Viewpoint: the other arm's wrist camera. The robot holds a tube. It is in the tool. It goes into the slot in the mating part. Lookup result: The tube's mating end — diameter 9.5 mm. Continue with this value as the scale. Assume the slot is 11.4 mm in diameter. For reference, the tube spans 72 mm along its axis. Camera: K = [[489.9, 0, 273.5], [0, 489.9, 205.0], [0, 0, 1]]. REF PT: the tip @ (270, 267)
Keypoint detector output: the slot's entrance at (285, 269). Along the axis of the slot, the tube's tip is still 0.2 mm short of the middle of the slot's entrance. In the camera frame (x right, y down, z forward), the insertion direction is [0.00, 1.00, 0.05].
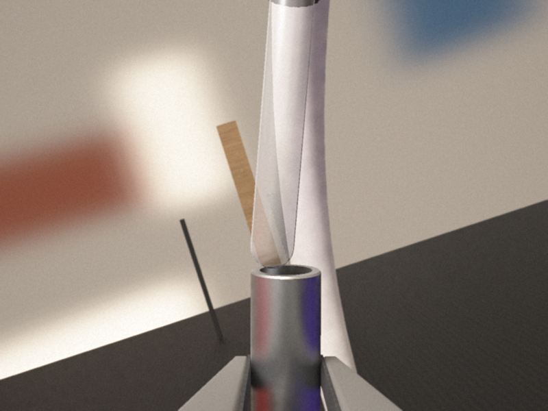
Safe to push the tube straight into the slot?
No. Swing the tube's tail end 4.6° to the left, pivoting on its tip. Move the tube 3.3 mm to the right and 1.6 mm nearer to the camera. Then slide it straight in.
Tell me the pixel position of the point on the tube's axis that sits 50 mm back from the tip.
(289, 35)
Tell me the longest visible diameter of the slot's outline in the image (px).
53 px
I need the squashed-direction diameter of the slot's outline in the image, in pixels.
10 px
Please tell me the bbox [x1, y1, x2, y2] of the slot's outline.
[259, 265, 312, 275]
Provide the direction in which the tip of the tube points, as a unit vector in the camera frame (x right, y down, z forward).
[-0.08, 1.00, 0.05]
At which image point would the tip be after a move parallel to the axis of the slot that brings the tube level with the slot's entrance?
(270, 268)
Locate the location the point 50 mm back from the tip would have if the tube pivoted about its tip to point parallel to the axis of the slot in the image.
(270, 34)
